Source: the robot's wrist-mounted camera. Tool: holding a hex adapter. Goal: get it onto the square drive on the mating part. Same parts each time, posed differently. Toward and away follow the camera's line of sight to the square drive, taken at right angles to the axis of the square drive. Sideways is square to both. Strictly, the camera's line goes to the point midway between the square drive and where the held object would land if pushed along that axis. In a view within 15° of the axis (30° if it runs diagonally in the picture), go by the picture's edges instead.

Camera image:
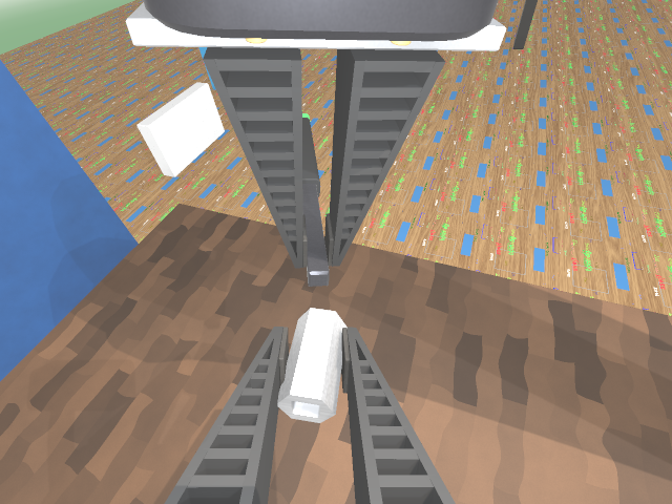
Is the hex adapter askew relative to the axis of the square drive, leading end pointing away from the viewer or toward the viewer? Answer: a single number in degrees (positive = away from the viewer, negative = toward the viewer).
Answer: 2
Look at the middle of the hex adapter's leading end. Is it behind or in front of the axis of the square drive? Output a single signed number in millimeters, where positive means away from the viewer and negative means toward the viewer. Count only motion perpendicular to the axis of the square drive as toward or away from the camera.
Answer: 8.9
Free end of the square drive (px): (318, 280)
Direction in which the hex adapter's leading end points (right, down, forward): [0.15, -0.65, 0.75]

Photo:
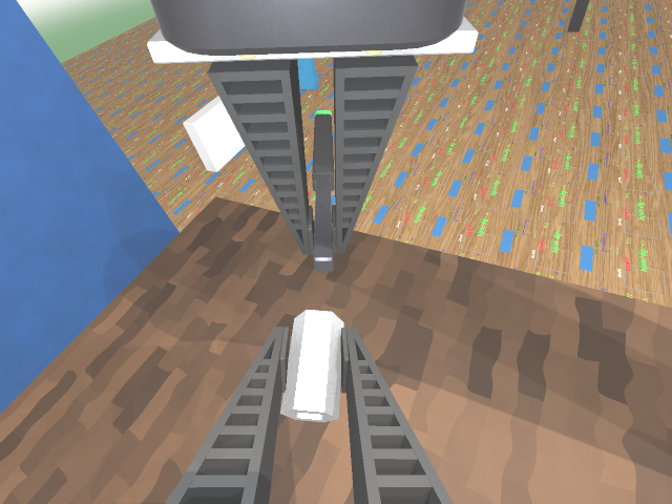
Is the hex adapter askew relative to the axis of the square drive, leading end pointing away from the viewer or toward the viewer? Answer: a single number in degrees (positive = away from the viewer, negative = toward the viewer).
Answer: -11
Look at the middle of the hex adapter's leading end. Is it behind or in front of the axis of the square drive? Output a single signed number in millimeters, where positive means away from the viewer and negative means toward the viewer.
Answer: 1.2
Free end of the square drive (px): (323, 266)
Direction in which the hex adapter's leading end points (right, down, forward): [0.08, -0.80, 0.59]

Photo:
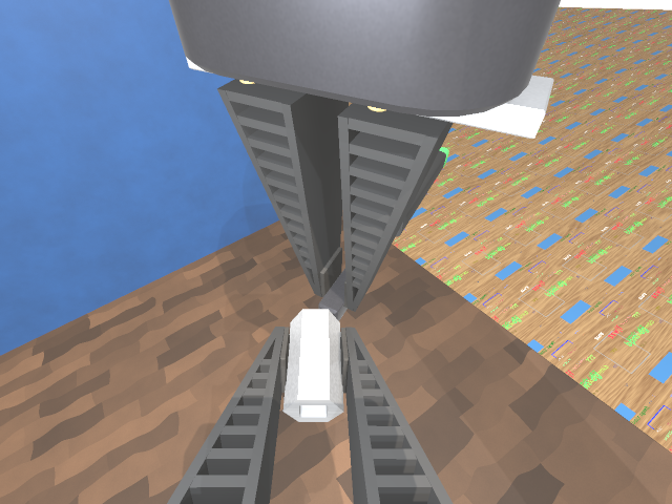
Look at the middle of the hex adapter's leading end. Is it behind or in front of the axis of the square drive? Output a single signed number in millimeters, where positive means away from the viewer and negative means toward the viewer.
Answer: 1.1
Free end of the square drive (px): (326, 315)
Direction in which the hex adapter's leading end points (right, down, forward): [-0.01, -0.68, 0.74]

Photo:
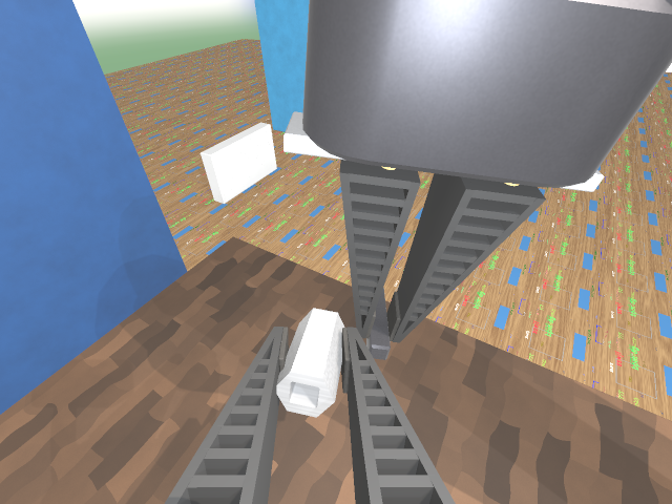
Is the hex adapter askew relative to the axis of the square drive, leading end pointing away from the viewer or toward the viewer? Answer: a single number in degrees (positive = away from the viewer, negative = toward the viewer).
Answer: 11
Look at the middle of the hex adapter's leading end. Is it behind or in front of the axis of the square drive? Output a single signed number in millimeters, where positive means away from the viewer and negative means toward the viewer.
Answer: -20.1
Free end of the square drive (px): (378, 354)
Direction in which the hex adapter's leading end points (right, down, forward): [0.16, -0.40, 0.90]

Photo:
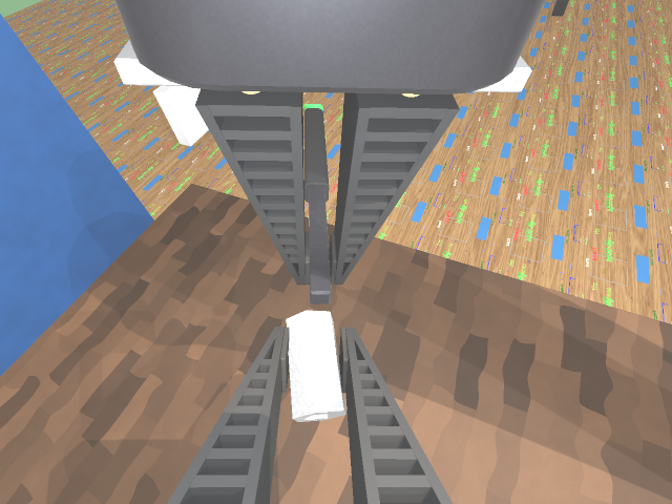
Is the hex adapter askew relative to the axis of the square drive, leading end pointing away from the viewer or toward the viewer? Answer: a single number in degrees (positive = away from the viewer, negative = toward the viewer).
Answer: -10
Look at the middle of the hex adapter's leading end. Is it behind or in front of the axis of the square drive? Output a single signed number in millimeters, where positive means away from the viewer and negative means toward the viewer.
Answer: 0.4
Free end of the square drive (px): (320, 299)
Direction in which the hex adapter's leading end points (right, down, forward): [-0.13, -0.83, 0.55]
